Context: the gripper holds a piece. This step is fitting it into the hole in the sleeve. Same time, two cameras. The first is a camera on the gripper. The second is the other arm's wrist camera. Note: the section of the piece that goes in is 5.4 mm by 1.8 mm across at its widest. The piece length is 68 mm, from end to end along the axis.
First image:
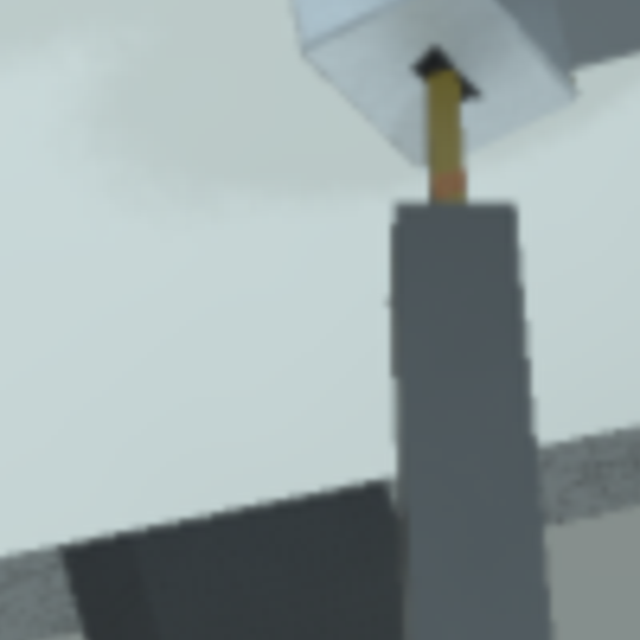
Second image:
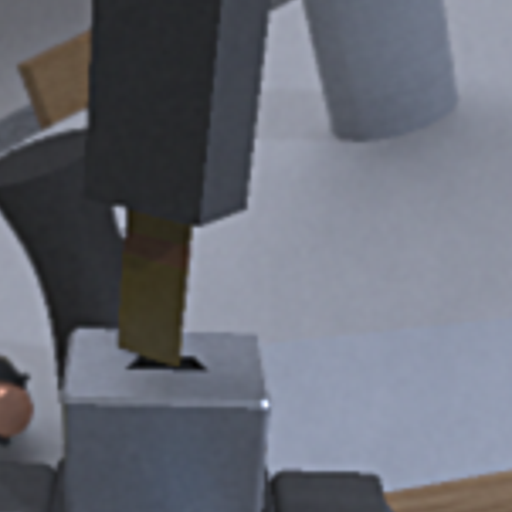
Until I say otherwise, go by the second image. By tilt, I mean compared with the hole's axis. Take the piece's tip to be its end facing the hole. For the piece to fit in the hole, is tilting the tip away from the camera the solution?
Yes

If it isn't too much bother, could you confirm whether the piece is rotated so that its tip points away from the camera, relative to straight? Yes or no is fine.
No

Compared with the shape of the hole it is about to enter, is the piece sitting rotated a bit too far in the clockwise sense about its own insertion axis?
Yes

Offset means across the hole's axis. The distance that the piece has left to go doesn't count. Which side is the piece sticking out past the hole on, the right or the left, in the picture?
left

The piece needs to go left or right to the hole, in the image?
Right

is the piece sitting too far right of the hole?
no

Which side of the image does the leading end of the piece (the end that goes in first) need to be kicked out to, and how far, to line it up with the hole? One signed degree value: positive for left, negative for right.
-3°

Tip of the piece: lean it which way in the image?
Right

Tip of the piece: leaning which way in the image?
Left

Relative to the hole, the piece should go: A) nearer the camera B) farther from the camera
A
